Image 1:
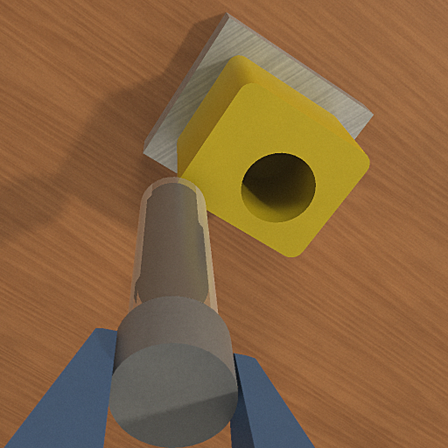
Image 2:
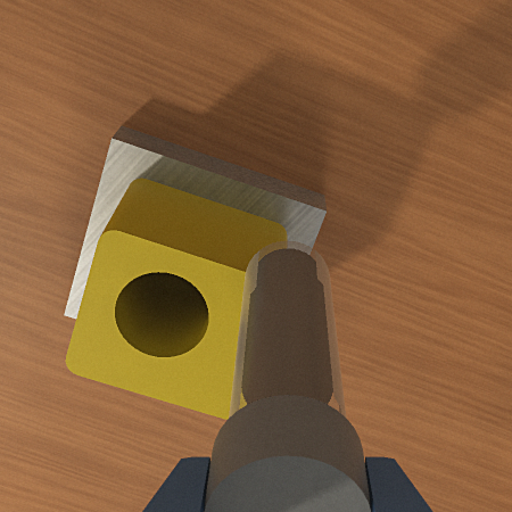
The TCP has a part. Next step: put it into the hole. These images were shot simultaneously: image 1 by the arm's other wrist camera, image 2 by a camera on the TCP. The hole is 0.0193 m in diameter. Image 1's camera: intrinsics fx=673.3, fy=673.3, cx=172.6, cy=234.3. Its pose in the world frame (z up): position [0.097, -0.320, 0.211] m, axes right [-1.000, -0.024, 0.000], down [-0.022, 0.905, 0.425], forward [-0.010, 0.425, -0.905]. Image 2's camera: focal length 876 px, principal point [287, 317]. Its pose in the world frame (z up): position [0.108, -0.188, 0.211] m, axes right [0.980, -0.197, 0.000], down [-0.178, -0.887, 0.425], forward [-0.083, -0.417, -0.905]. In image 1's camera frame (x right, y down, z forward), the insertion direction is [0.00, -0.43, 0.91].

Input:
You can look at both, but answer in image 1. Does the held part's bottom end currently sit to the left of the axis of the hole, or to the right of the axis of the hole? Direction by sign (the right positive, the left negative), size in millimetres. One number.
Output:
-27.3
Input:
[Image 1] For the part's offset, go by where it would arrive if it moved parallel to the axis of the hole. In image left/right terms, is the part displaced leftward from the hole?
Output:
Yes
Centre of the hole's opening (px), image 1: [278, 188]
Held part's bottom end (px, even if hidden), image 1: [173, 206]
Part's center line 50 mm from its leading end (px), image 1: [172, 309]
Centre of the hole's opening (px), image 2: [161, 315]
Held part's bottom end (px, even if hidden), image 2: [287, 279]
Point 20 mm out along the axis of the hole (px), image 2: [147, 361]
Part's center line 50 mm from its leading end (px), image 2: [287, 412]
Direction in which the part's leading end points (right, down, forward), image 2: [0.00, -0.43, 0.91]
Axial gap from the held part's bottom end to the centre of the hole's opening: 3.3 mm
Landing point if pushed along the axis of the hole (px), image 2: [287, 272]
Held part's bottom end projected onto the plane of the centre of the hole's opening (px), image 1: [173, 201]
